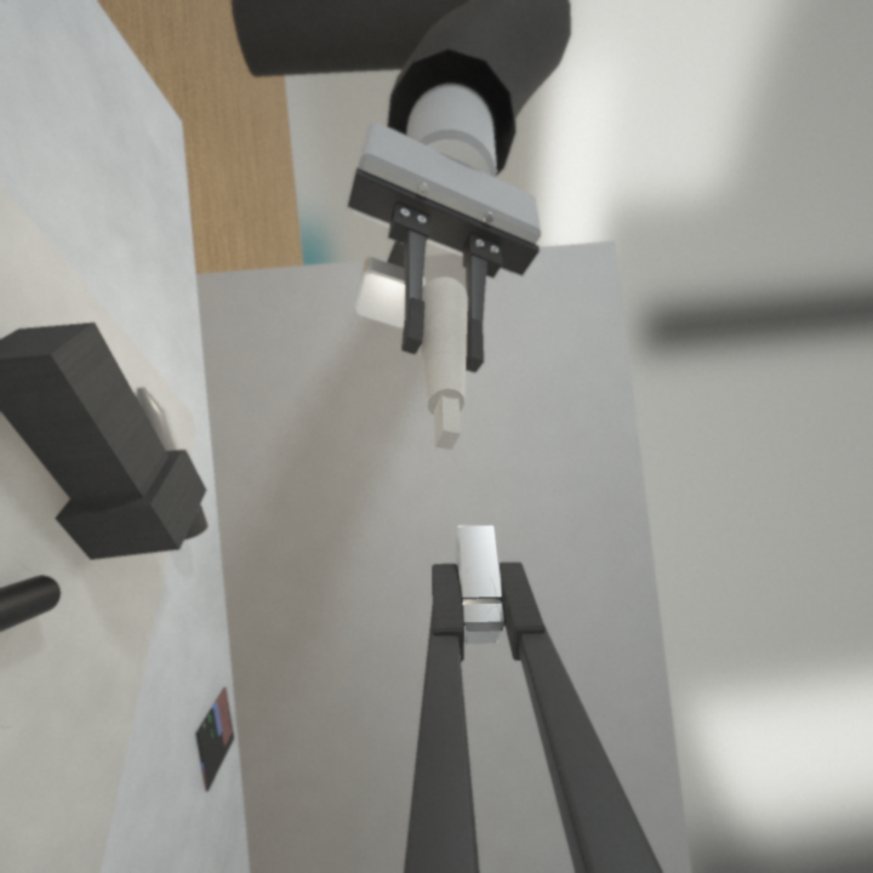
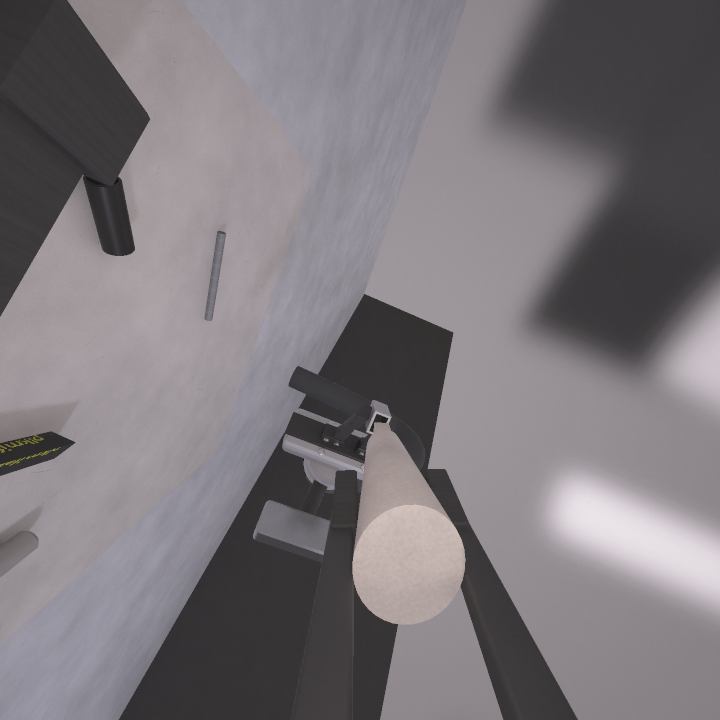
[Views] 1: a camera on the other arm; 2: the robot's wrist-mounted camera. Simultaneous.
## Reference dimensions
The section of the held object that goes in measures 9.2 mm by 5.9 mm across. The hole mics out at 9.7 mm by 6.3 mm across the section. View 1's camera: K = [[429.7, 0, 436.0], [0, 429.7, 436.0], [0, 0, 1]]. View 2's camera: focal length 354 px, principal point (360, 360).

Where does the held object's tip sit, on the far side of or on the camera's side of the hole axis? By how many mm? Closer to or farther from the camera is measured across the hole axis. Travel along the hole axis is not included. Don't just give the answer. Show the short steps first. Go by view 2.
View 2: tip at (380, 433), hole at (378, 424)
View 1: tip at (447, 440), hole at (474, 536)
Let g be the gap along the axis, d the offset away from view 2's camera, and s the offset to the right in view 2
s ≈ -0.1 mm
In view 2 it looks 3.5 mm out along the axis: 0.32 g + 0.95 d = 3.5
In view 1 it looks 30.6 mm out along the axis: 0.9 g + 0.34 d - 0.28 s = 30.6
Solving: g = 37.3 mm, d = -8.9 mm
Answer: Camera's side, 8.9 mm

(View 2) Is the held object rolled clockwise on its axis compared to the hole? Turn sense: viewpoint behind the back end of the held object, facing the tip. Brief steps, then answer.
Across its tip, its midline runs from (373, 432) to (387, 433)
Matched to the hole, that would run from (374, 430) to (386, 435)
So it's rolled about 18° counterclockwise
Answer: No

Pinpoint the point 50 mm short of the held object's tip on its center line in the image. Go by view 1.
(443, 342)

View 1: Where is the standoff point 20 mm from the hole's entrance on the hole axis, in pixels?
(468, 471)

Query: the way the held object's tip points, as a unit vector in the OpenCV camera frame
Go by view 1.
[0.02, 0.77, -0.63]

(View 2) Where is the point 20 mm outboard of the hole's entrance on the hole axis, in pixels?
(381, 438)

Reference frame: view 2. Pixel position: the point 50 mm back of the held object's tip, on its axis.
(394, 497)

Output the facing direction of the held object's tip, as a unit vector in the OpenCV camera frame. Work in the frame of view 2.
[-0.02, -0.14, 0.99]

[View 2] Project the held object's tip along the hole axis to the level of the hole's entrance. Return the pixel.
(375, 408)

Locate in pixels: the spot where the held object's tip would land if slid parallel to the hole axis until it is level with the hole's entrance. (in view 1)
(453, 549)
